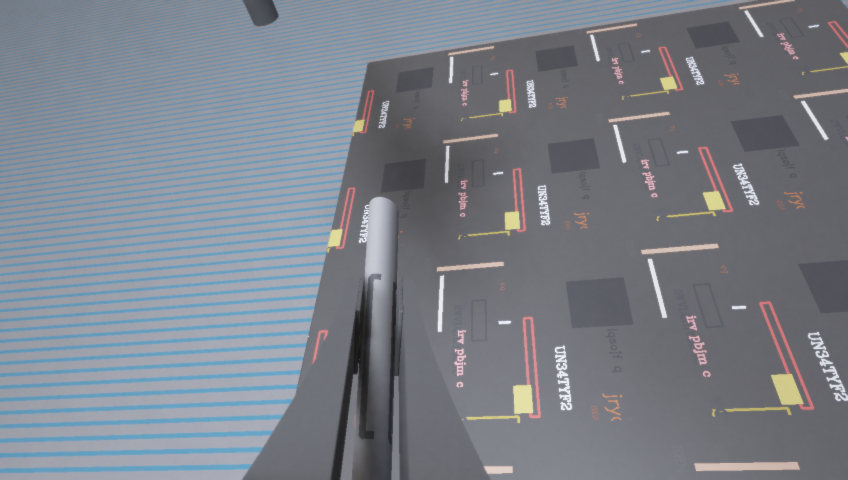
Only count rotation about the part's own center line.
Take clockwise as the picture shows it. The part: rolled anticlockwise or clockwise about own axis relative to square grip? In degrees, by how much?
Anticlockwise, 21°
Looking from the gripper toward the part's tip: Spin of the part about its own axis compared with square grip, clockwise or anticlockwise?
Anticlockwise
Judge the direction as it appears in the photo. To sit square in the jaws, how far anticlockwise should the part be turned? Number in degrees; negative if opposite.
-21
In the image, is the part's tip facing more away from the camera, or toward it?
Away
